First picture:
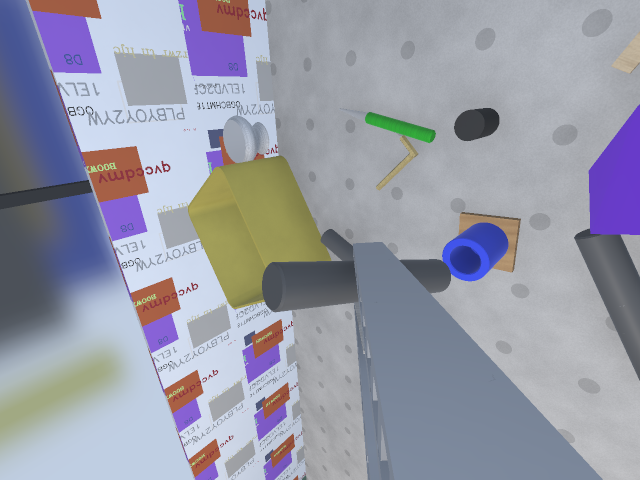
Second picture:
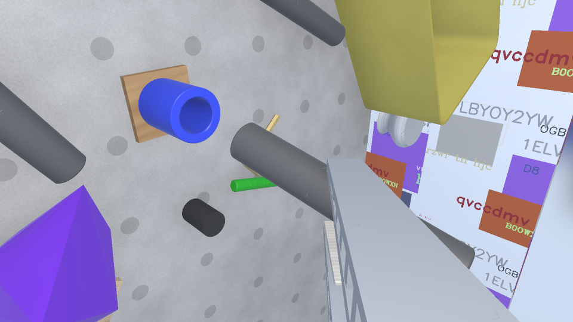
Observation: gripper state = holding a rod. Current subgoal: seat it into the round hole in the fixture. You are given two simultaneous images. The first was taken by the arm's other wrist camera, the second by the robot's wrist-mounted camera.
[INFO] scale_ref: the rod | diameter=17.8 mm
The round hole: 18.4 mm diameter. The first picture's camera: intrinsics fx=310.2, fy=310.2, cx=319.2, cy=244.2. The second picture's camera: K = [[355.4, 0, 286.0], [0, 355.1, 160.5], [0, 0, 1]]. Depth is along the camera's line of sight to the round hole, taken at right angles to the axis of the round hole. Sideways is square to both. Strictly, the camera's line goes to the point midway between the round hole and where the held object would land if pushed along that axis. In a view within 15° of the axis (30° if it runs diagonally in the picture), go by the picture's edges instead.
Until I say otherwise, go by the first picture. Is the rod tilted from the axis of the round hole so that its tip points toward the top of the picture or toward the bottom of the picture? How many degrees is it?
down, 19°

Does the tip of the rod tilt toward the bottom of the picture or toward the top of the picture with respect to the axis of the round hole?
down

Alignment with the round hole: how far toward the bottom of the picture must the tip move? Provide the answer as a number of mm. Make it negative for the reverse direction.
3

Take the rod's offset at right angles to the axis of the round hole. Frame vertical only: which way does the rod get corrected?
Toward the bottom

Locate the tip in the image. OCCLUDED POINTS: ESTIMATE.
(436, 275)

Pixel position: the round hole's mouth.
(464, 260)

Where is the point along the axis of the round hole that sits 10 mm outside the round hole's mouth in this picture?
(457, 266)

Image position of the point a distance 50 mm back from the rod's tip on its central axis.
(369, 280)

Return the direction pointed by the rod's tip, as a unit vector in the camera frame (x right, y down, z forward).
[0.82, 0.02, 0.58]

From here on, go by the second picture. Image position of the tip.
(243, 140)

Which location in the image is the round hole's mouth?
(197, 116)

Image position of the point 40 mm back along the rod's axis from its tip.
(319, 186)

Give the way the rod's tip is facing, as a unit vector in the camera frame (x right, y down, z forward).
[-0.80, -0.48, 0.36]

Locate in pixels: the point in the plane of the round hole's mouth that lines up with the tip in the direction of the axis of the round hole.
(199, 123)

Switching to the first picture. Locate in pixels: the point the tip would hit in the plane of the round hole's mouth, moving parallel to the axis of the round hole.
(463, 253)
